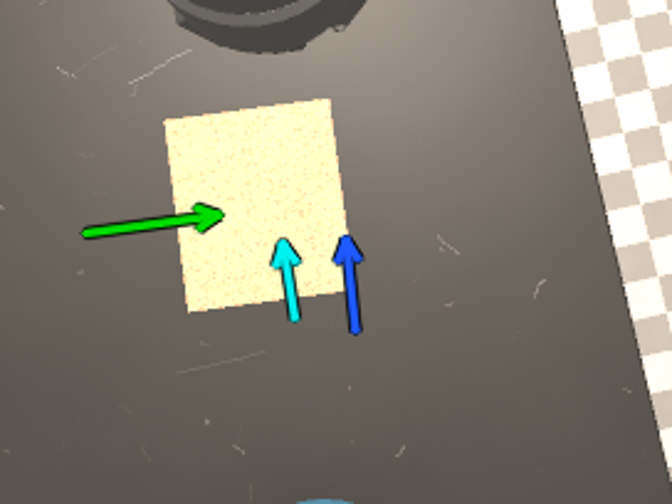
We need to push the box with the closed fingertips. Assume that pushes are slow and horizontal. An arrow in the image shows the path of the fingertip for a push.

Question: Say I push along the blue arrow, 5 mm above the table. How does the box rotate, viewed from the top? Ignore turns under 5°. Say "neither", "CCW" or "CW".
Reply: CCW

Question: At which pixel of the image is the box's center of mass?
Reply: [267, 200]

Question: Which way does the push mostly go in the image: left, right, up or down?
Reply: up

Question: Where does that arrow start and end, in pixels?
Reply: From [355, 330] to [345, 240]
